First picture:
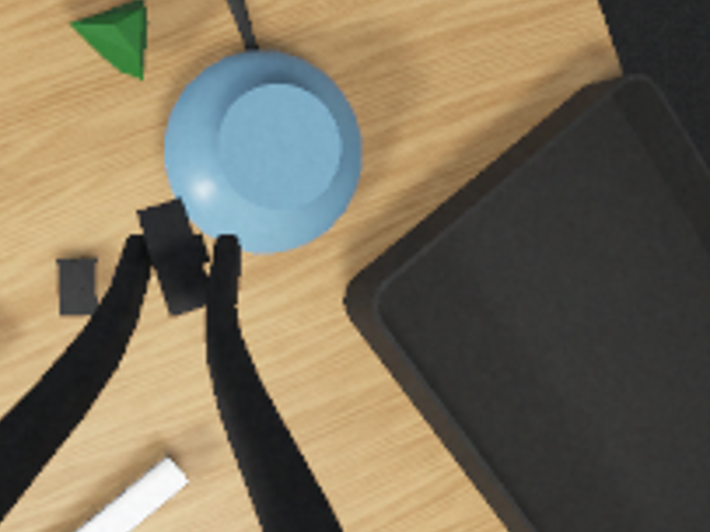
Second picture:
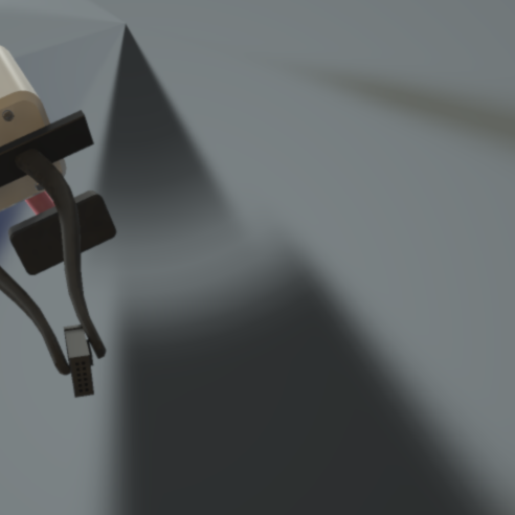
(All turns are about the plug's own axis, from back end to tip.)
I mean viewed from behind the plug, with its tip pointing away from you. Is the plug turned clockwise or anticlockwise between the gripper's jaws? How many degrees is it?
Anticlockwise, 18°
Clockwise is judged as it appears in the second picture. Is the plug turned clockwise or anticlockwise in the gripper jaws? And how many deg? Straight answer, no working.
Clockwise, 18°
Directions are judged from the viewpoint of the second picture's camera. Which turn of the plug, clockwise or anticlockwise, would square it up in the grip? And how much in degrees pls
Anticlockwise, 18°
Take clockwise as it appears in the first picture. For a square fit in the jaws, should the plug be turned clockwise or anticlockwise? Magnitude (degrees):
Clockwise, 18°
